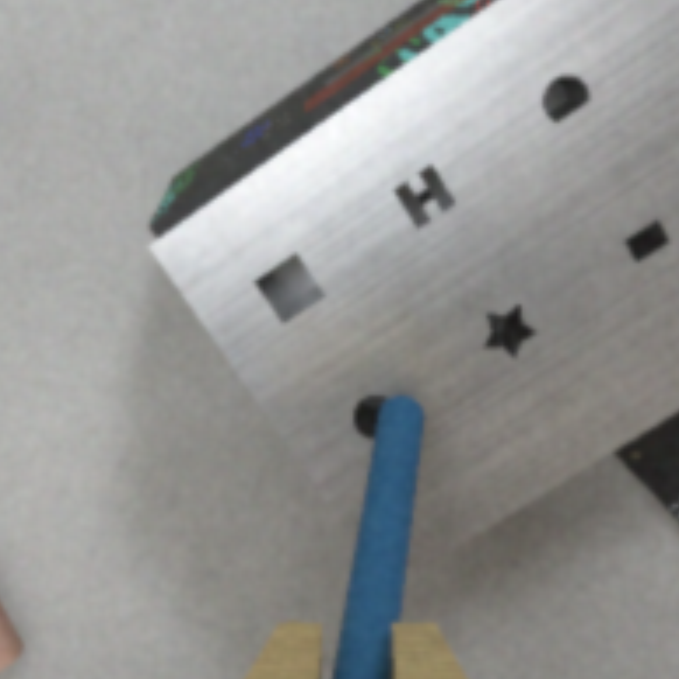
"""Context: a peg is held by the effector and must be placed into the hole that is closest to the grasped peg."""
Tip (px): (401, 416)
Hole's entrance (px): (375, 417)
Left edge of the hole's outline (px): (352, 417)
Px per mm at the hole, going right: 7.0
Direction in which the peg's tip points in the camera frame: [0.10, -0.57, 0.82]
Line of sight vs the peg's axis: 28°

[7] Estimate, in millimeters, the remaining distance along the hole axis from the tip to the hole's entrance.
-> Can't tell exactly from nearly end-on: roughly 0 to 19 mm. A look from the side would help.
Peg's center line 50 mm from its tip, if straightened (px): (415, 525)

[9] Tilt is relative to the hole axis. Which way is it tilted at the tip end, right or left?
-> right

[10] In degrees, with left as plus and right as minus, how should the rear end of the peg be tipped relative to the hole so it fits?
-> -5°

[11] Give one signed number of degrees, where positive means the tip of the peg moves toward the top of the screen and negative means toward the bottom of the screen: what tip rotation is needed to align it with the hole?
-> -15

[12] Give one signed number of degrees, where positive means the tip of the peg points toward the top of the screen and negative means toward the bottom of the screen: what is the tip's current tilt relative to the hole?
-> 15

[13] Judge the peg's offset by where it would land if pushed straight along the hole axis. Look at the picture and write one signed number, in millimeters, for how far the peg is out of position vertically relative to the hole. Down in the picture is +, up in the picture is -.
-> -1.5 mm
